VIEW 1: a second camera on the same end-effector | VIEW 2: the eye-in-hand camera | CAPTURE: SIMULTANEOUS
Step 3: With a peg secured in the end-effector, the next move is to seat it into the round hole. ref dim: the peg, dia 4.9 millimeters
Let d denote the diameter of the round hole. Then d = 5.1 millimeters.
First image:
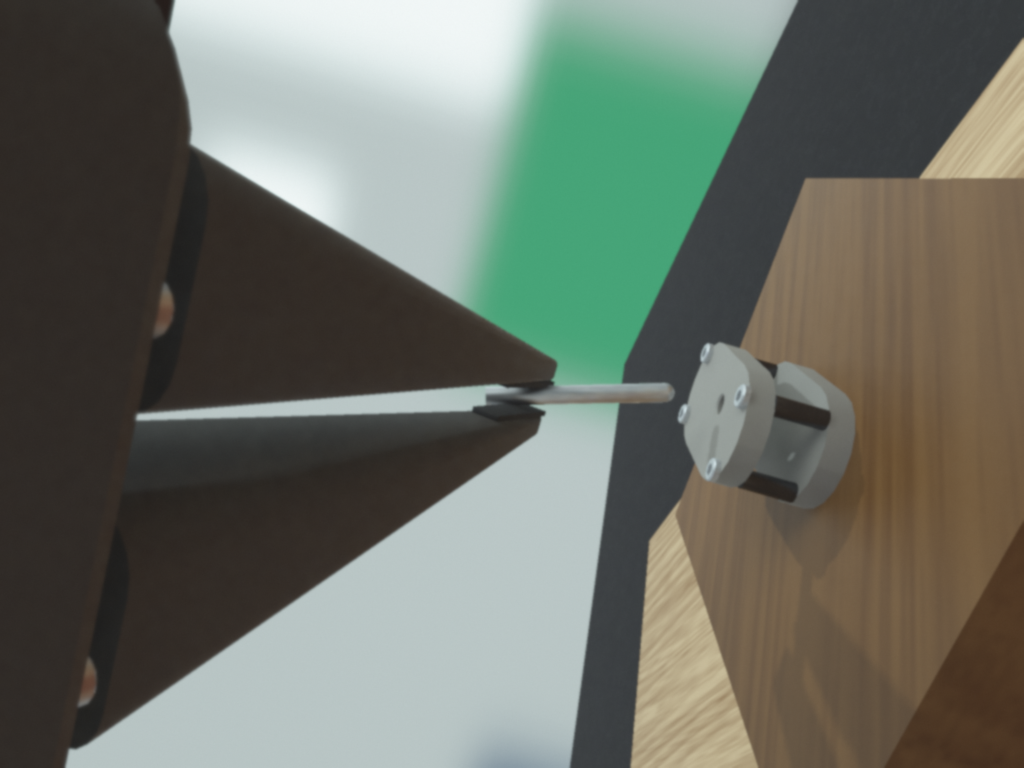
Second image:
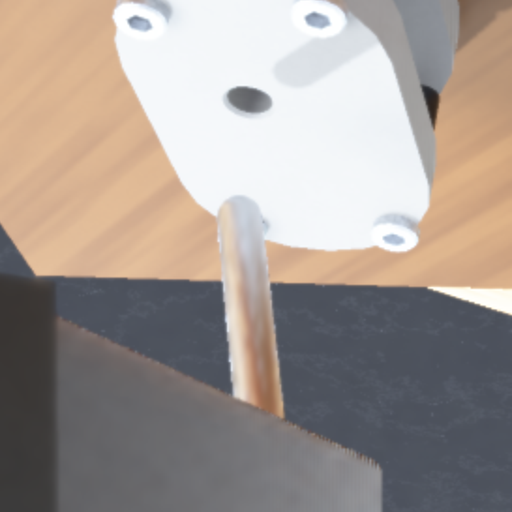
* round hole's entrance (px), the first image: (719, 404)
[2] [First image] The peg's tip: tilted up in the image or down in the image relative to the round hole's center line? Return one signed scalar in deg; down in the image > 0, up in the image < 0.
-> -17
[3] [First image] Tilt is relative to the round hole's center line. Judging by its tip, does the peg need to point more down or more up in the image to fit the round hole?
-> down
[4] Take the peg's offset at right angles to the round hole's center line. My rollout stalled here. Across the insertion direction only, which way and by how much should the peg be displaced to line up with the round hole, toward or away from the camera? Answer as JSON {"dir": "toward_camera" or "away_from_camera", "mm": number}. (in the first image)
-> {"dir": "toward_camera", "mm": 1.5}
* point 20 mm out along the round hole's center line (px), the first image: (644, 383)
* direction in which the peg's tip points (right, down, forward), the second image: [-0.08, -0.86, 0.51]
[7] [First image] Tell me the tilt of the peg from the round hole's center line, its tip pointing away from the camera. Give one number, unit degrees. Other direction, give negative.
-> -1
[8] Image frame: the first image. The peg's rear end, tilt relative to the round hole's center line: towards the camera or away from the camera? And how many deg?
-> away, 1 degree
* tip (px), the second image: (237, 200)
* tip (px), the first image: (674, 392)
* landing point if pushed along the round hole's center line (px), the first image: (717, 405)
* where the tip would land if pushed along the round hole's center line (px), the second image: (257, 110)
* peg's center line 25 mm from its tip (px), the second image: (257, 393)
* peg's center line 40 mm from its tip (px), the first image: (518, 395)
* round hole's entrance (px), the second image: (249, 102)
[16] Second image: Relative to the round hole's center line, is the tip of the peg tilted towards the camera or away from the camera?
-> away
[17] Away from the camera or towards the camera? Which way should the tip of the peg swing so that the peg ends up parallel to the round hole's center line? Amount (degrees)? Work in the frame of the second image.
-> towards, 10 degrees
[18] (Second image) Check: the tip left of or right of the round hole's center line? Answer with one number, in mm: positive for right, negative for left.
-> +1.1
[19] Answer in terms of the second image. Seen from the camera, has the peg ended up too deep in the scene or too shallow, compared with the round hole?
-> Too deep
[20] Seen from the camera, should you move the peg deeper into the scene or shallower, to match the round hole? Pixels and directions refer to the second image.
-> Shallower
